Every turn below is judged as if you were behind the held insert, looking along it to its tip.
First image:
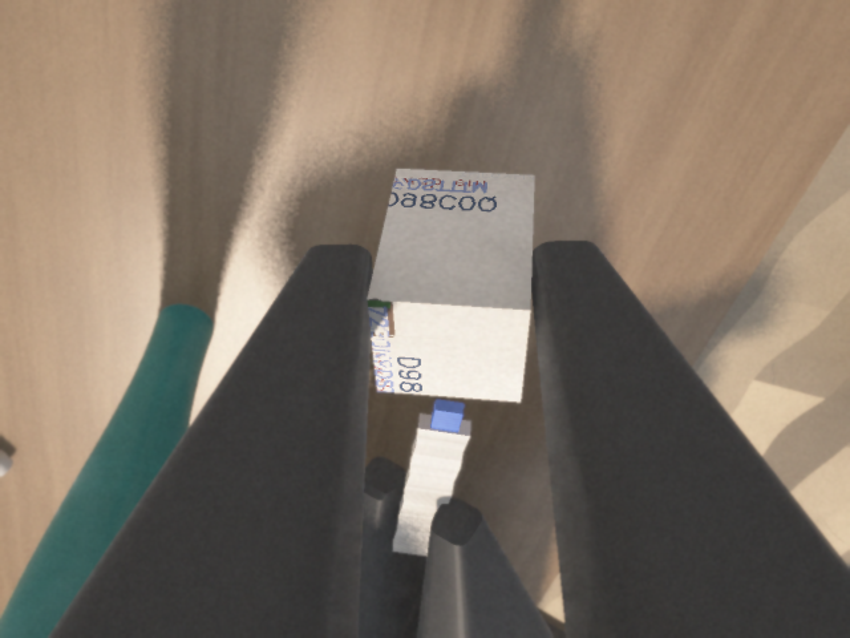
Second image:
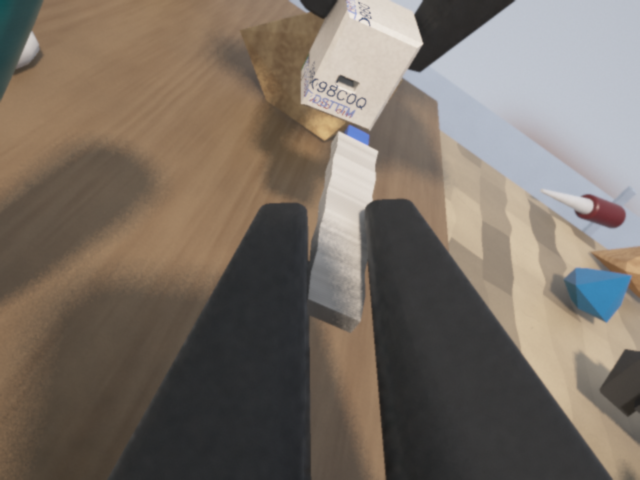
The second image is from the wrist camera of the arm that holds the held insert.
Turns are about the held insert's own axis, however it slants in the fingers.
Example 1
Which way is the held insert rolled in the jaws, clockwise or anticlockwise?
Clockwise
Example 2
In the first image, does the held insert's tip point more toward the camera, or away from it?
Toward
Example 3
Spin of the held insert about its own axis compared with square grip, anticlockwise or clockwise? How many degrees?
28° clockwise
